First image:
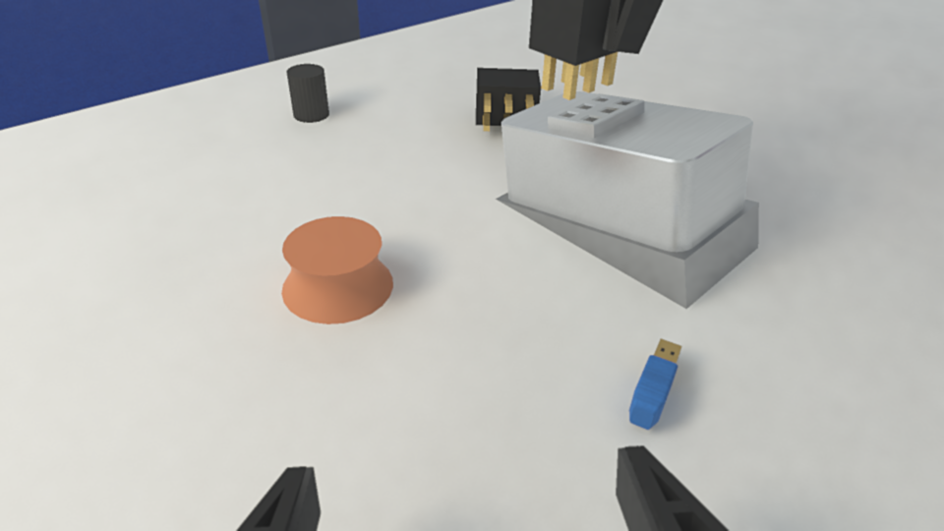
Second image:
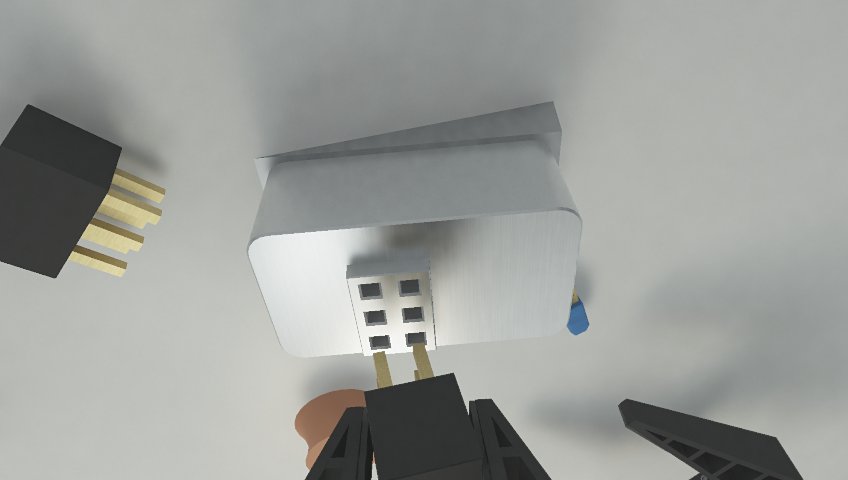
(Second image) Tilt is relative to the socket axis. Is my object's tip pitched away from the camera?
Yes.
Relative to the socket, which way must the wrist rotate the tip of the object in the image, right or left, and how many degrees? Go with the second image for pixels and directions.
Right, 10 degrees
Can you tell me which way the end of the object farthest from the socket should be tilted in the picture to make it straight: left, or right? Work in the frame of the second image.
Left
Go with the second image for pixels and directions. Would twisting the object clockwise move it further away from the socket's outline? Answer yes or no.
Yes
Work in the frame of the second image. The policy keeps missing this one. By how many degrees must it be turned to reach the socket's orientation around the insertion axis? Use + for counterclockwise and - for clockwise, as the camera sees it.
3°
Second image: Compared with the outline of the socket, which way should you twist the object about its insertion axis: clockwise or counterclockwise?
Twist it counterclockwise.
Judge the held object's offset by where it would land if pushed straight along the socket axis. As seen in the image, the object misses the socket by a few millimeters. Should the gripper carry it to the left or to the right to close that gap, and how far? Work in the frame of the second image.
To the left, 1.7 mm
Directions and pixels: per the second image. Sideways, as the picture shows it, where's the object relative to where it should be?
Too far right
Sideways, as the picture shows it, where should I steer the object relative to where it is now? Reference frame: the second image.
Further left
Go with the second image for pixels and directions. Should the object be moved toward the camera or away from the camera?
toward the camera
